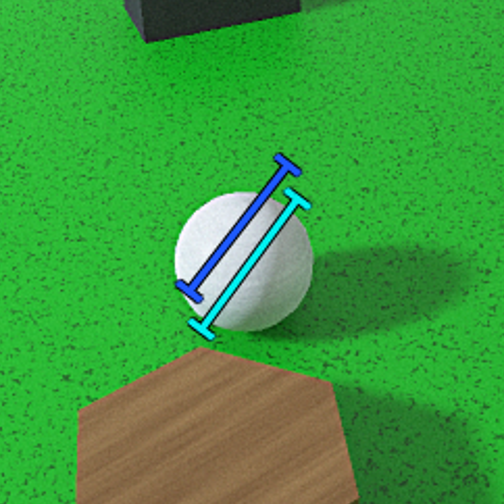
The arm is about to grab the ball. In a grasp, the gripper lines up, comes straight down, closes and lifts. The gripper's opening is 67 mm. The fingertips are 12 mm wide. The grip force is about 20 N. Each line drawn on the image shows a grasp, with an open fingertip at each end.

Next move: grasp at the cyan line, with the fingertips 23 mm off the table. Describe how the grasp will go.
It's held firmly, and lifts cleanly.
